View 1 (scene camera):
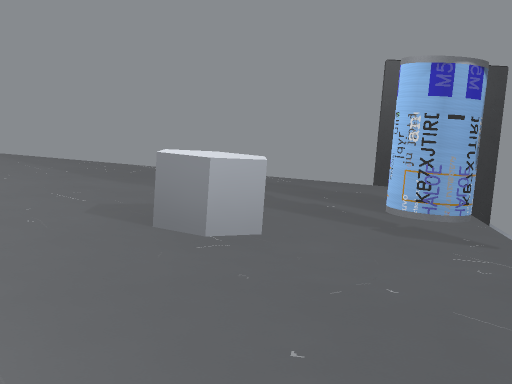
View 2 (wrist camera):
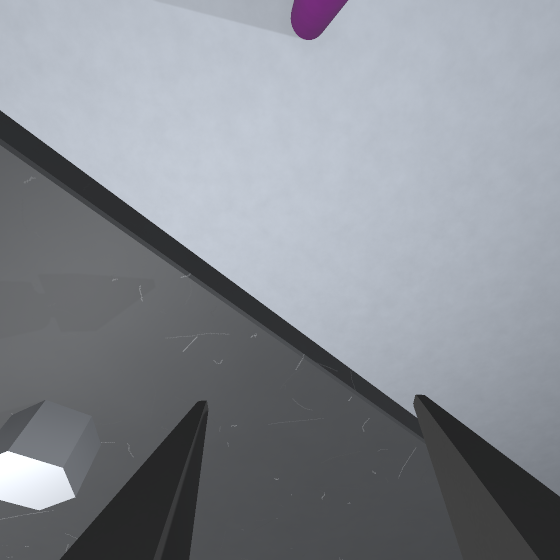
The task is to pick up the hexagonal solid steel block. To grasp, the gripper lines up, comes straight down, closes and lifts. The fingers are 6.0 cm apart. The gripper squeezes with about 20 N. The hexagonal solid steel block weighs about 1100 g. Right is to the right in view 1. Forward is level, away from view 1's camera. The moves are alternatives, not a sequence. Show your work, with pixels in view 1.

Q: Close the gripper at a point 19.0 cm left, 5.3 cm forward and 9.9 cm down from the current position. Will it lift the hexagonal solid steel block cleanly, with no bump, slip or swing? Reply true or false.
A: Open fingertips: [267, 195] and [333, 210]
Their height above the table: 1.9 cm
Way in: a finger hits the hexagonal solid steel block at [265, 156].
Answer: false

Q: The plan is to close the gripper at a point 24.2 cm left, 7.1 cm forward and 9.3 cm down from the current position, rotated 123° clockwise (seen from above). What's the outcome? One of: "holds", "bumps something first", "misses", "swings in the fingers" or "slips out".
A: Open fingertips: [161, 178] and [260, 185]
Their height above the table: 2.5 cm
Way in: a finger hits the hexagonal solid steel block at [265, 158].
Answer: bumps something first
